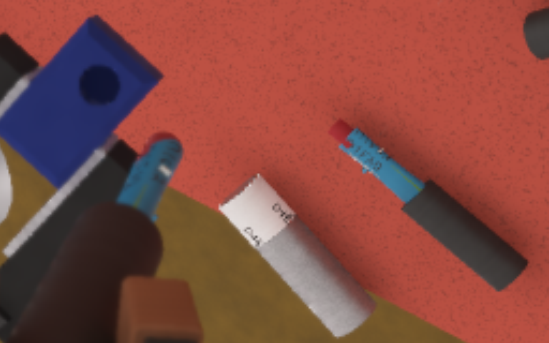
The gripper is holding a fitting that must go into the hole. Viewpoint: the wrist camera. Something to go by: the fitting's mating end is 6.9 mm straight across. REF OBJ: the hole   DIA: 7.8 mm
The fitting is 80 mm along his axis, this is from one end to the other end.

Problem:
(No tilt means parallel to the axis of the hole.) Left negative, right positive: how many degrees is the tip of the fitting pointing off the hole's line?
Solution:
7°
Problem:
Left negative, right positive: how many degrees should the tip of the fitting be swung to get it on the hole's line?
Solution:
-7°
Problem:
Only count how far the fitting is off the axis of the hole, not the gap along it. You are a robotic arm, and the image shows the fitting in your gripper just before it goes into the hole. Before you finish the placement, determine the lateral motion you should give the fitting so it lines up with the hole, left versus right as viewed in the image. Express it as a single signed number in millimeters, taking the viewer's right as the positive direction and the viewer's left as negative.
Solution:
-13.1 mm
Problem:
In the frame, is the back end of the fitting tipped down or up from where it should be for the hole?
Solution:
down
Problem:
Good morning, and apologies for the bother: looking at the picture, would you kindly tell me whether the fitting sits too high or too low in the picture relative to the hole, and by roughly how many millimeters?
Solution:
Too low, by 10.5 mm
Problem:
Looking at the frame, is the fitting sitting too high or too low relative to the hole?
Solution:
Too low
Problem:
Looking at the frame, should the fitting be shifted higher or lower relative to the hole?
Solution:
Higher
